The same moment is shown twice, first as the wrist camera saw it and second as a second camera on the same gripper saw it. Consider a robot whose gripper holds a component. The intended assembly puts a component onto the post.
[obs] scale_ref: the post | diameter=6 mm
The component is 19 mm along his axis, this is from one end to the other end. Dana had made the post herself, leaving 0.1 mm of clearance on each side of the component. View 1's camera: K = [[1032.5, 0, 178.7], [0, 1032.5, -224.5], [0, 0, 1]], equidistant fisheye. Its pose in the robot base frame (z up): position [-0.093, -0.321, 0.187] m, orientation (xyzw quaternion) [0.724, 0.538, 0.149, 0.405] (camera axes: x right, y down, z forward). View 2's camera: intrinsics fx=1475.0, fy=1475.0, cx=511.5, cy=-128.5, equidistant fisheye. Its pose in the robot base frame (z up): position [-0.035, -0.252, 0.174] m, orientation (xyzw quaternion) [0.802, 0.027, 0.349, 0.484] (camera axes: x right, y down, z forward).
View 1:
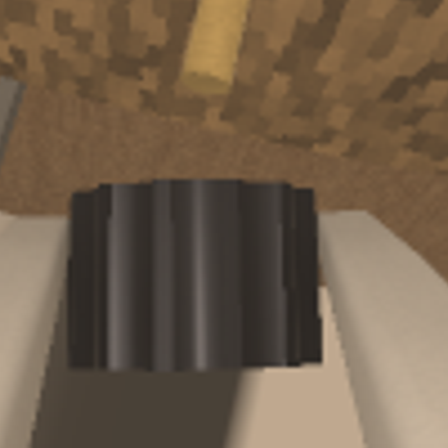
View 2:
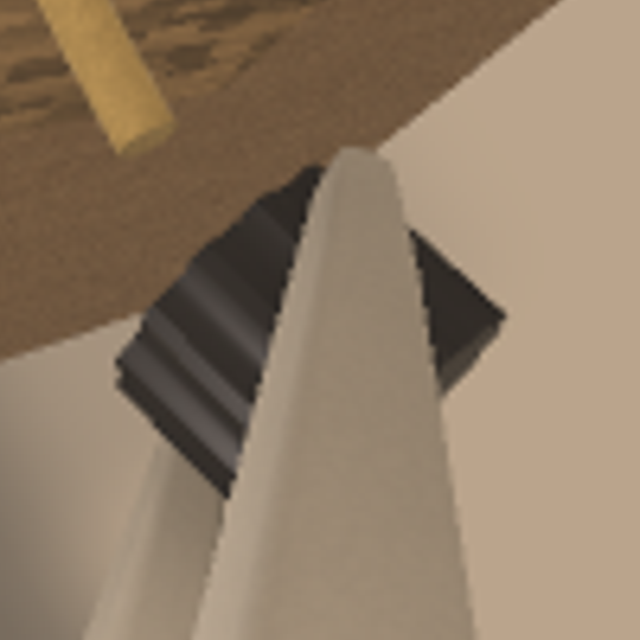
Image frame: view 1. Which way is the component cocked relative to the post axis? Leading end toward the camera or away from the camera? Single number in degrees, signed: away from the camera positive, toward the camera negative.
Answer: -7
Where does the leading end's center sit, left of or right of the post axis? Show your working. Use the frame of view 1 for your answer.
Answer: Leading end at [192, 199], post at [205, 84]
Gap along the axis ≈ 14.3 mm
Pushed straight on, it lands at [219, 83]
Its miss has a component of 13.9 px right
Scale that way ≈ 8.65 px/mm
Offset = 13.9 / 8.65 = 1.6 mm
Answer: right
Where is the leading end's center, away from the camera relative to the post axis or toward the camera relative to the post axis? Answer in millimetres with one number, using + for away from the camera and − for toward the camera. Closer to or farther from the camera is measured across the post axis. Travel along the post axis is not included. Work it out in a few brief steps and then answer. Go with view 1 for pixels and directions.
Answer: View 1: leading end at [192, 199], post at [205, 84]
View 2: leading end at [231, 276], post at [148, 140]
Let g be the gap along the axis, d the offset away from view 1's camera, and s the offset to the right in view 1
s ≈ 1.6 mm
In view 1 it looks 12.8 mm out along the axis: 0.92 g + 0.39 d = 12.8
In view 2 it looks 0.5 mm across the axis (right is positive): 0.7 d + 0.72 s = 0.5
Solving: g = 14.3 mm, d = -0.9 mm
Answer: -0.9
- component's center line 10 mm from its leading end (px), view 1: [194, 288]
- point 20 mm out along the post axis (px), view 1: [166, 245]
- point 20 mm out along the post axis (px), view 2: [262, 339]
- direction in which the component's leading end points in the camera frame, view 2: [-0.74, -0.62, 0.27]
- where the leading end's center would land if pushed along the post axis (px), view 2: [150, 133]
